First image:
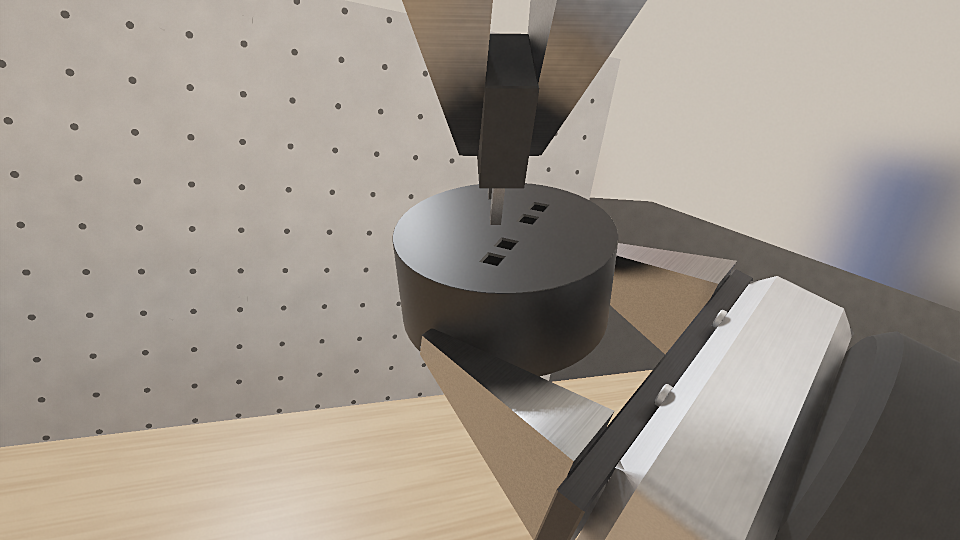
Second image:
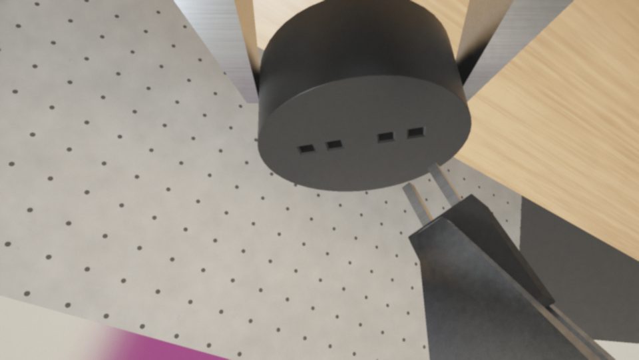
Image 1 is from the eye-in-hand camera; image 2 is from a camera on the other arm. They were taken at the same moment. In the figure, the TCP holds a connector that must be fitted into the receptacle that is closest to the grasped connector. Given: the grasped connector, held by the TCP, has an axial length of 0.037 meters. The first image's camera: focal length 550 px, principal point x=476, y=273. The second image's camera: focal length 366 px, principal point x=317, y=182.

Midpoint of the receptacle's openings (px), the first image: x=499, y=251
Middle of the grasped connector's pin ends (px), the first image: x=494, y=208
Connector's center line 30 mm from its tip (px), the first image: x=505, y=95
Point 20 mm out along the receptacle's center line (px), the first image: x=498, y=175
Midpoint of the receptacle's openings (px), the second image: x=401, y=135
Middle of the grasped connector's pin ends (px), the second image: x=420, y=177
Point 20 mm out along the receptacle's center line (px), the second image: x=412, y=203
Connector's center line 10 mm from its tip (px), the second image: x=438, y=207
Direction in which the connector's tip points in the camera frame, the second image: [-0.25, -0.72, 0.65]
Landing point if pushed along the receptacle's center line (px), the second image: x=412, y=133
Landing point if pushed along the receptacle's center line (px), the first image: x=494, y=256

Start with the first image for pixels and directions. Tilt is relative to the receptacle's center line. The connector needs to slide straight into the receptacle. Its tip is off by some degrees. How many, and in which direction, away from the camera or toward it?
19 degrees, away from the camera.

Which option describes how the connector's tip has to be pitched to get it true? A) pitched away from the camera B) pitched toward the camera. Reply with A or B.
B

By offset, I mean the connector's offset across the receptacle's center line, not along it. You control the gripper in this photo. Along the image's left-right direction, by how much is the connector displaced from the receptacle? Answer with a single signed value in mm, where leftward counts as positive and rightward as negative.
+1.2 mm

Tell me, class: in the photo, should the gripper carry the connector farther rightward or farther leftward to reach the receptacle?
It should carry it farther rightward.

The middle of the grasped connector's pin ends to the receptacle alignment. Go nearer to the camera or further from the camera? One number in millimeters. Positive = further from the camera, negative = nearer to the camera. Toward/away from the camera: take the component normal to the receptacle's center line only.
2.7

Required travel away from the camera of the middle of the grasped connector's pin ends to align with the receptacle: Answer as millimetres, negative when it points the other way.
2.7

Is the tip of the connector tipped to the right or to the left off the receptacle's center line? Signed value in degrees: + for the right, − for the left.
-5

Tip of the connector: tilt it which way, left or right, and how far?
5° to the right

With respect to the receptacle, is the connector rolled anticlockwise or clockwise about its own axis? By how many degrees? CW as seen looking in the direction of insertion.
Anticlockwise, 29°
